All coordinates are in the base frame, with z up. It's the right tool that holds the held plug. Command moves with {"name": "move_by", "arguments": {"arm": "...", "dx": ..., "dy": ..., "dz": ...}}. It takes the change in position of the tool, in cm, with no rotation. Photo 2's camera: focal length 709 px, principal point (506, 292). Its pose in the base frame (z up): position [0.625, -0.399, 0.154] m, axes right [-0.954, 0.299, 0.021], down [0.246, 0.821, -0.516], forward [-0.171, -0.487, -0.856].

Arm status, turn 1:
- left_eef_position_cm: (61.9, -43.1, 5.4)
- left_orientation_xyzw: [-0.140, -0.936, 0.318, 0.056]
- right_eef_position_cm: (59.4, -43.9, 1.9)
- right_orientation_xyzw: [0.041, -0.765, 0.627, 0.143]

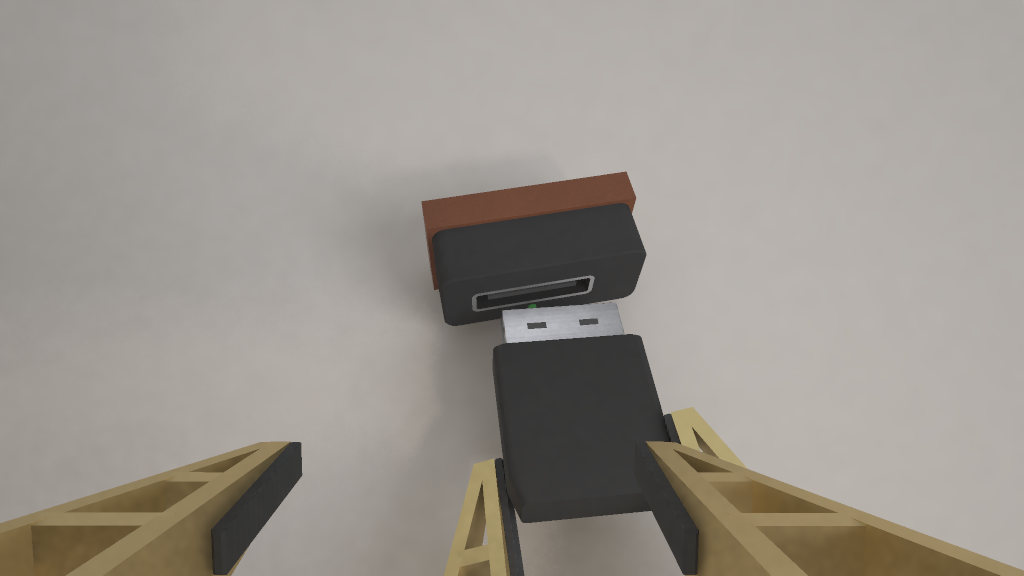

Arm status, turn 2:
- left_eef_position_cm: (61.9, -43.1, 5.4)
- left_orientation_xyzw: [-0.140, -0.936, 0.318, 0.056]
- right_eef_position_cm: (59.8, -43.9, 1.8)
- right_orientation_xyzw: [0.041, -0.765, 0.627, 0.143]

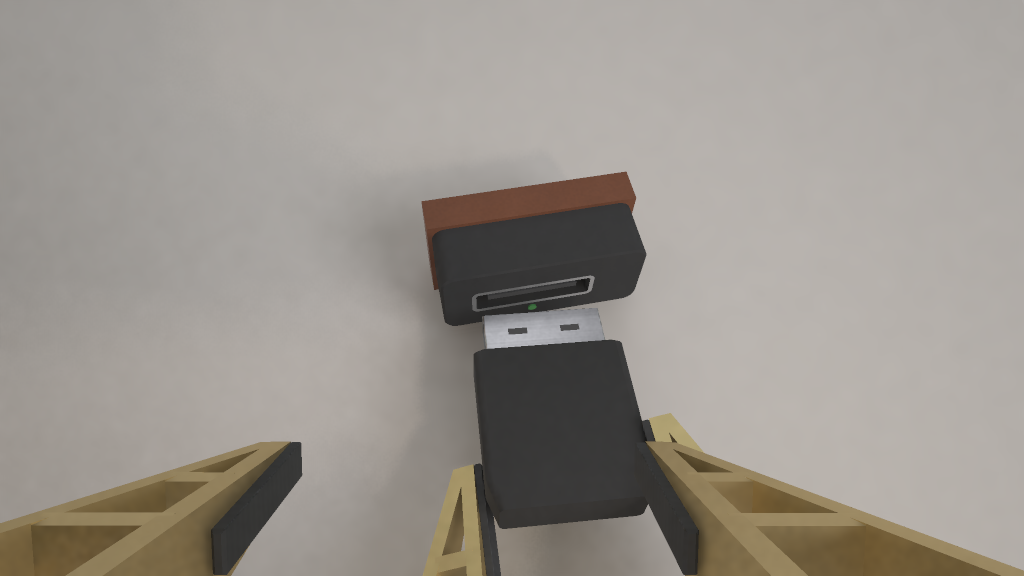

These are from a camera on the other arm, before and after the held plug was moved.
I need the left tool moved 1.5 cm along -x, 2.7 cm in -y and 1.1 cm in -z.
{"name": "move_by", "arguments": {"arm": "left", "dx": -1.5, "dy": -2.7, "dz": -1.1}}
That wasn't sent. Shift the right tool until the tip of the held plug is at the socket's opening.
{"name": "move_by", "arguments": {"arm": "right", "dx": -0.1, "dy": -0.7, "dz": 0.0}}
